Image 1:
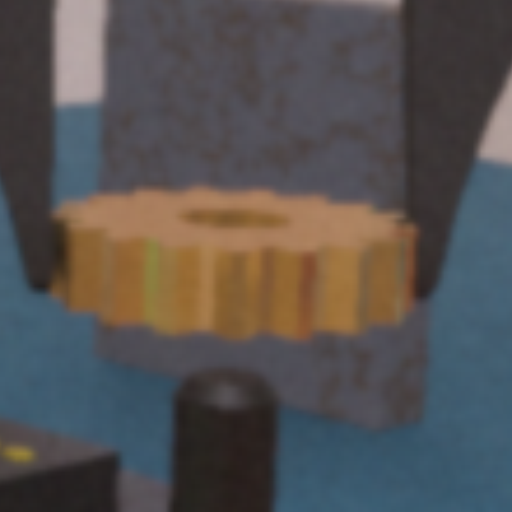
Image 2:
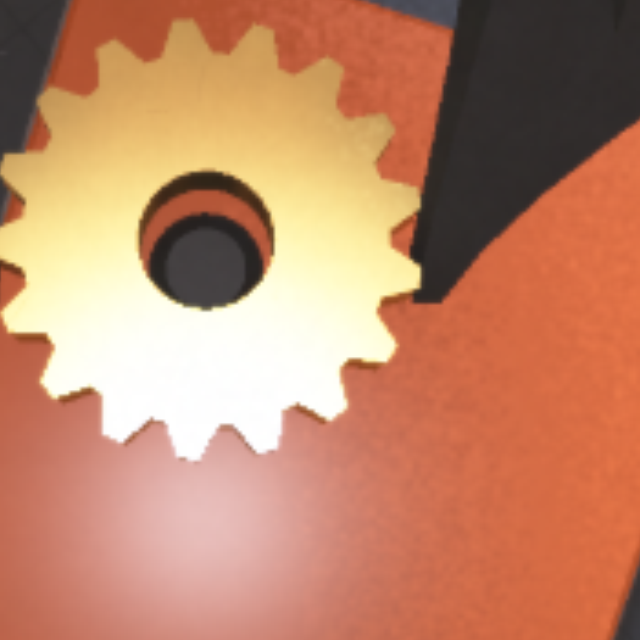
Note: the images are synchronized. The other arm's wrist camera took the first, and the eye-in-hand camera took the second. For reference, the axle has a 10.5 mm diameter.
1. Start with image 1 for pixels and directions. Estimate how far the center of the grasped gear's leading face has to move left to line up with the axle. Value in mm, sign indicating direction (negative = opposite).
0

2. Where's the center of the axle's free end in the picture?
[227, 376]

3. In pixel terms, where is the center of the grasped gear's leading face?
[231, 299]

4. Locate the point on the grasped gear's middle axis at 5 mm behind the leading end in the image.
[233, 249]

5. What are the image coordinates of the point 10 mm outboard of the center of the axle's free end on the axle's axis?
[232, 275]

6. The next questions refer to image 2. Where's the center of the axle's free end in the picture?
[205, 269]

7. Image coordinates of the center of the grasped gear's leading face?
[205, 255]

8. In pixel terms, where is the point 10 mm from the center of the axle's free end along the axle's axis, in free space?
[206, 251]

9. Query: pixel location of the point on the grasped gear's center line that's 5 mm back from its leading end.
[206, 246]

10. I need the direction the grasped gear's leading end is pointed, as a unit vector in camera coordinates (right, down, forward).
[0.00, -0.06, 1.00]

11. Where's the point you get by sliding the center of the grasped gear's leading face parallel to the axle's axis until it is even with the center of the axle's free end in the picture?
[205, 269]

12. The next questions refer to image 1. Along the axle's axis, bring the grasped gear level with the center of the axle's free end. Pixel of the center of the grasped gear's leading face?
[227, 376]
